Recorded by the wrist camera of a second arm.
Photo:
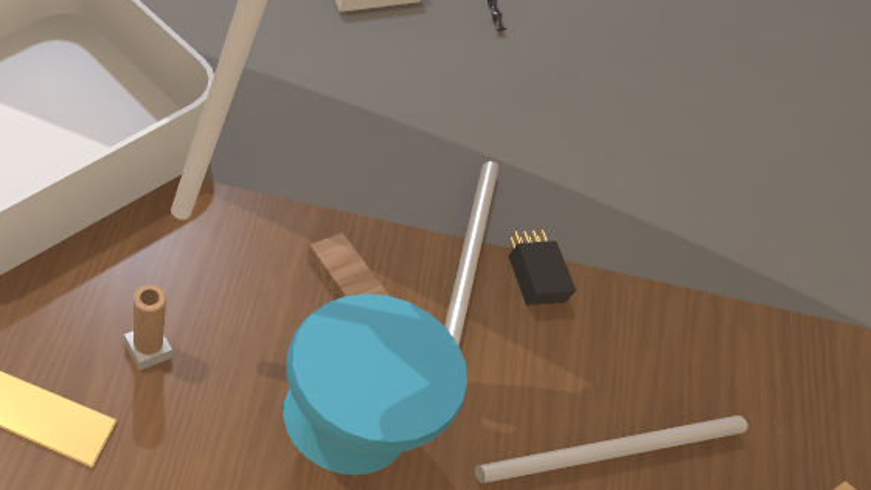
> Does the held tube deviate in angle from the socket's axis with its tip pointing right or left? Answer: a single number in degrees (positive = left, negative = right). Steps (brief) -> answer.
Tip at x=180, y=211
50 mm back along its center line: x=230, y=64
If it were straight, that would be at x=192, y=71
The difference has a component of 38.3 px right
At about 4.12 px/mm, that's 38.3 / 4.12 = 9.3 mm
Its top leans asin(9.3 / 50) = 11° that way, so its tip points left
Answer: +11
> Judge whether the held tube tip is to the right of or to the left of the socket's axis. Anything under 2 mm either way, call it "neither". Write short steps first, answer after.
Tip at x=180, y=211, socket at x=149, y=297
Gap along the axis ≈ 32.2 mm
Pushed straight in, it lands at x=175, y=275
Its miss has a component of 24.7 px right
Scale that way ≈ 2.92 px/mm
Offset = 24.7 / 2.92 = 8.5 mm
Answer: Right
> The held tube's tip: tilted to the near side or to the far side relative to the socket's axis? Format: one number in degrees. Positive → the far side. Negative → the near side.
-5
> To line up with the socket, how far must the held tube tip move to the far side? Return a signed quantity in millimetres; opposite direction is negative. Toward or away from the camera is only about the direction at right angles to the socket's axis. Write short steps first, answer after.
Tip at x=180, y=211, socket at x=149, y=297
Gap along the axis ≈ 32.2 mm
Pushed straight in, it lands at x=175, y=275
Its miss has a component of 23.0 px to the far side
Scale that way ≈ 2.4 px/mm
Offset = 23.0 / 2.4 = 9.6 mm
Answer: -9.6
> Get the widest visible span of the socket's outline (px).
19
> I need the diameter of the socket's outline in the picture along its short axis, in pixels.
16
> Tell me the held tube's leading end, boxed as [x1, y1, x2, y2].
[171, 204, 190, 219]
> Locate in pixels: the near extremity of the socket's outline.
x=149, y=305
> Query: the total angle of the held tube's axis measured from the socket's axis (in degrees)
12
